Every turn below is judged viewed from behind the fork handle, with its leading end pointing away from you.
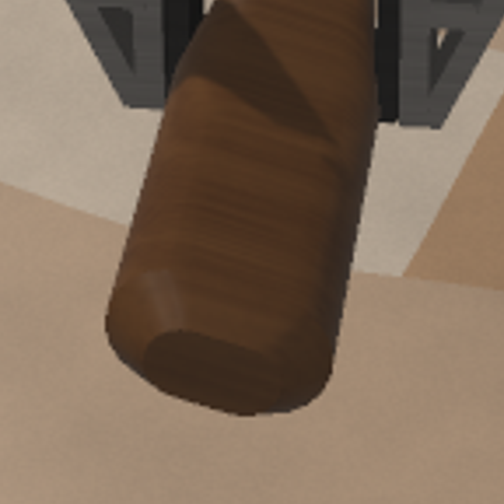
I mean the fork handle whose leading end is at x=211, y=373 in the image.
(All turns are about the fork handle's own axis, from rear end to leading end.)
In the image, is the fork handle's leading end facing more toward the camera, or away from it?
Toward

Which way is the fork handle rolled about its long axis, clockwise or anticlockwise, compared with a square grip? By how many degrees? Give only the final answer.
Anticlockwise, 16 degrees
